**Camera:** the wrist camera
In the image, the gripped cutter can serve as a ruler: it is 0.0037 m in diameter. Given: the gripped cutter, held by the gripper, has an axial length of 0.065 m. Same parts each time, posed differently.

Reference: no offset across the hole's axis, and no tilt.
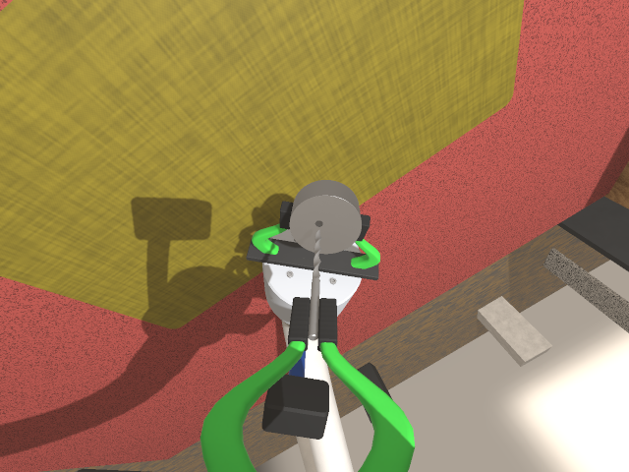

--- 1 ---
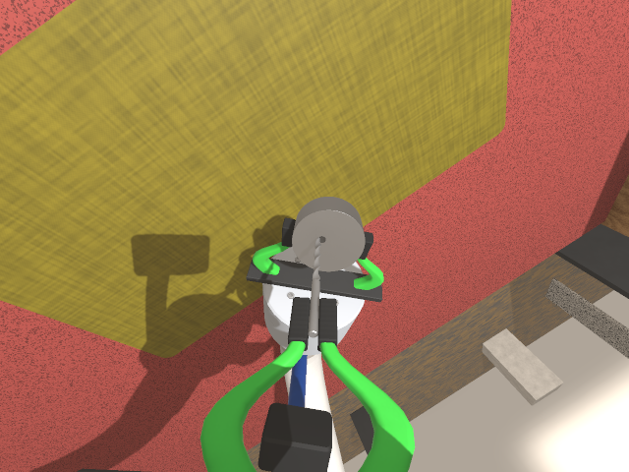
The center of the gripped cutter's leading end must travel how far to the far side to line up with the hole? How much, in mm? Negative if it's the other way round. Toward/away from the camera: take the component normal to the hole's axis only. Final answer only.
+0.2
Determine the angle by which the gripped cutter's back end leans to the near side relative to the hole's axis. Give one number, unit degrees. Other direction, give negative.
0
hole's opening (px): (321, 239)
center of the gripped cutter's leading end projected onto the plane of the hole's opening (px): (318, 239)

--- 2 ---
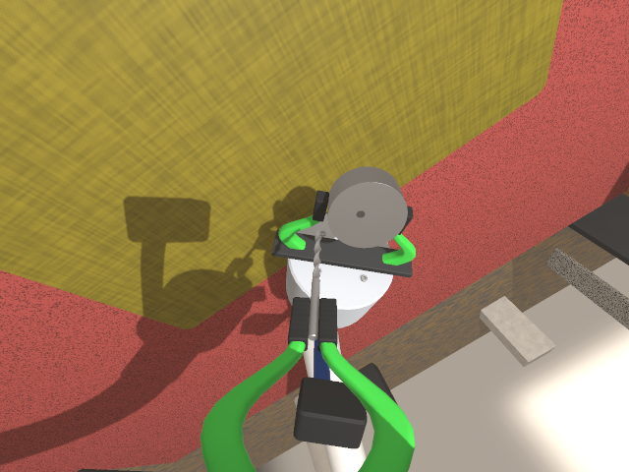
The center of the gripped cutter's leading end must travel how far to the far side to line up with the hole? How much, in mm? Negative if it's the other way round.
-9.8
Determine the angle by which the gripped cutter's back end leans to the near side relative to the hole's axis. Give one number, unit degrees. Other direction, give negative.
0
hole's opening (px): (360, 214)
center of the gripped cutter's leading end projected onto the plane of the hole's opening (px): (318, 231)

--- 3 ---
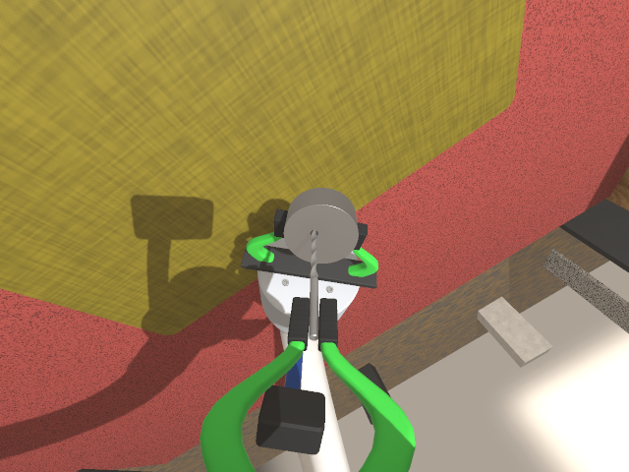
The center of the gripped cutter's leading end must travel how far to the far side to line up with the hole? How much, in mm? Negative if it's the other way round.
+1.1
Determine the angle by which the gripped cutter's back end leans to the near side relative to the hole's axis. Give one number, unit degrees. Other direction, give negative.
0
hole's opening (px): (314, 233)
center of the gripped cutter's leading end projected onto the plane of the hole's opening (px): (314, 231)

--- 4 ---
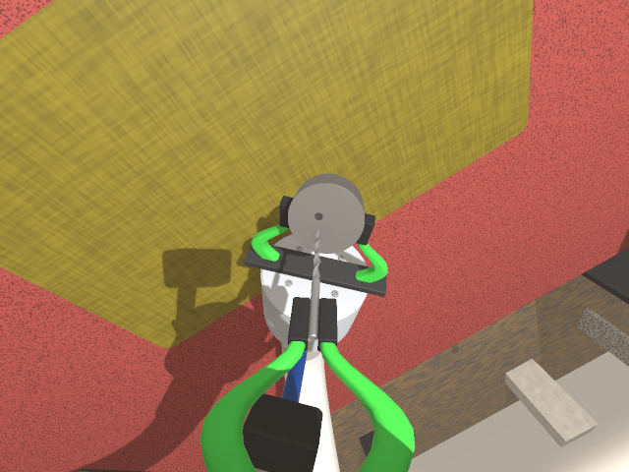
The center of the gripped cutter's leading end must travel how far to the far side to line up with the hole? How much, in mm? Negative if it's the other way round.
-8.9
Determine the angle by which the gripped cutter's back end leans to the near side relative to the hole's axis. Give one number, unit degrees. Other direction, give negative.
-9
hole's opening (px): (318, 216)
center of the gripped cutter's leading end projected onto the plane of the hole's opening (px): (318, 231)

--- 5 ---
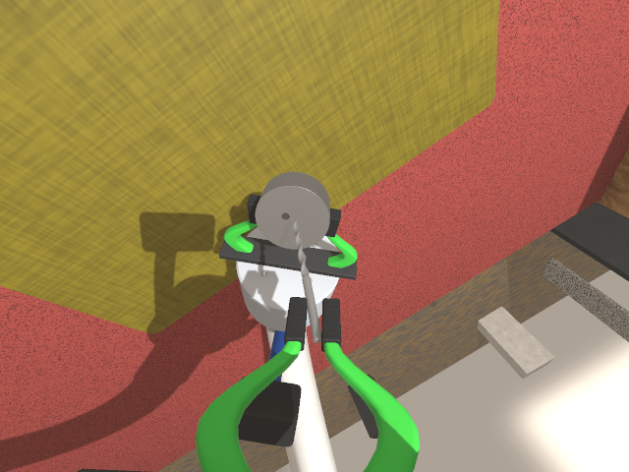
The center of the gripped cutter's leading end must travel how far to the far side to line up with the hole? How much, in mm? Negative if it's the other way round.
+2.3
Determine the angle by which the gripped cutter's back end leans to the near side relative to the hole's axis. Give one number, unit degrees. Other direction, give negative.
-8
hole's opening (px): (285, 216)
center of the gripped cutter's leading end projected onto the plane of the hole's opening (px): (296, 215)

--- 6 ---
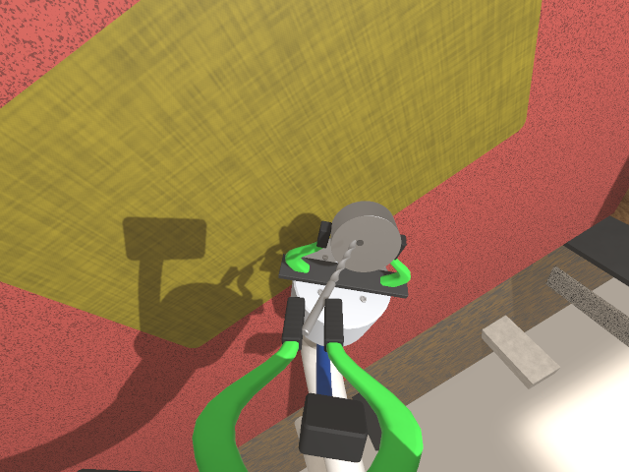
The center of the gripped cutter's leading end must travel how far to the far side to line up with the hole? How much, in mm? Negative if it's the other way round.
+8.0
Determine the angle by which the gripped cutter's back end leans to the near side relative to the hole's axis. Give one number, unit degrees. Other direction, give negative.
+6
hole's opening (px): (359, 242)
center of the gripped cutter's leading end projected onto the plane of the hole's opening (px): (353, 232)

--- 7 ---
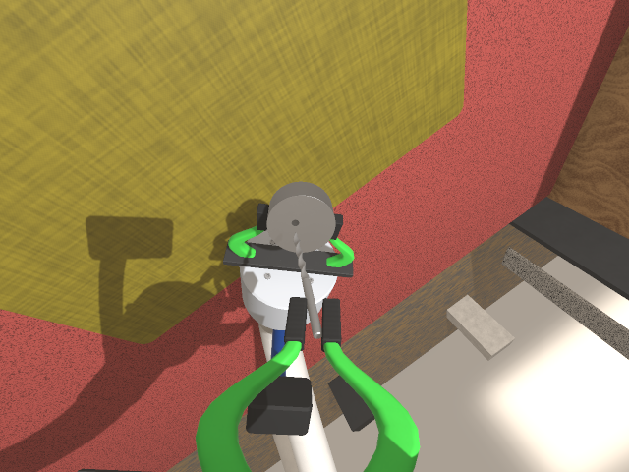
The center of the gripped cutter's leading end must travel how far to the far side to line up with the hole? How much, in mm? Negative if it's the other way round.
+2.1
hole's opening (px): (295, 223)
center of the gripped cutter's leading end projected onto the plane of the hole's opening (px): (295, 220)
